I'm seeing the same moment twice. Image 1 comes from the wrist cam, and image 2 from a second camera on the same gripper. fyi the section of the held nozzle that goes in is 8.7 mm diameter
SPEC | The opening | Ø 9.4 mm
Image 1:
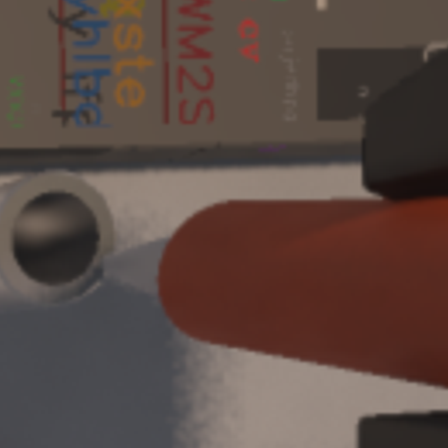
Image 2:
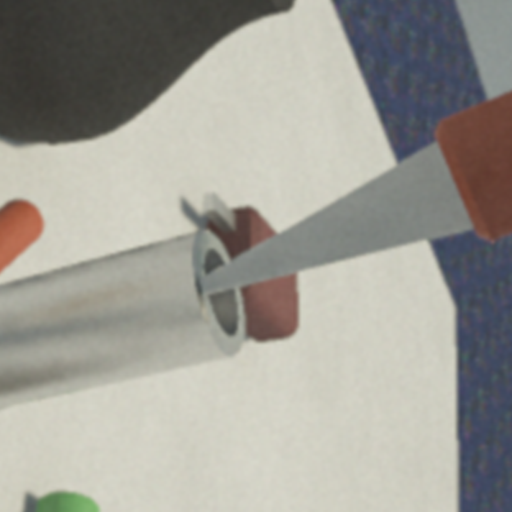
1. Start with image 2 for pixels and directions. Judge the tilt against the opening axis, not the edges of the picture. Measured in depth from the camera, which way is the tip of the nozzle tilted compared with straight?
Toward the camera
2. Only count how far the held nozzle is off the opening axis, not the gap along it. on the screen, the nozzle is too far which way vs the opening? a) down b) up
b
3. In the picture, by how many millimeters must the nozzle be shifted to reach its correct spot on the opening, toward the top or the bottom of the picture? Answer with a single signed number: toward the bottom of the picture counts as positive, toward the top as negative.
+1 mm
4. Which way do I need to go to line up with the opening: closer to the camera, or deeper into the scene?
Deeper into the scene.
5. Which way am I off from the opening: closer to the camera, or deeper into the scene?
Closer to the camera.
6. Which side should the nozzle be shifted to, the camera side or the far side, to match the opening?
The far side, 6 mm.
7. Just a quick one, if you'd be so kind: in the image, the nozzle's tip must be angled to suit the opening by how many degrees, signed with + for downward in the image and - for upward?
-8°
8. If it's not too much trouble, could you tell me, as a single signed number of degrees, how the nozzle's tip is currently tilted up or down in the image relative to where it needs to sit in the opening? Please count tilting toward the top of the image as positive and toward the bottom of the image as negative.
-8°
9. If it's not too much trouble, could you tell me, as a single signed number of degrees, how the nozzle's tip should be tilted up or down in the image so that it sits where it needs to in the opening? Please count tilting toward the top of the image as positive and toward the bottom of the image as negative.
+8°
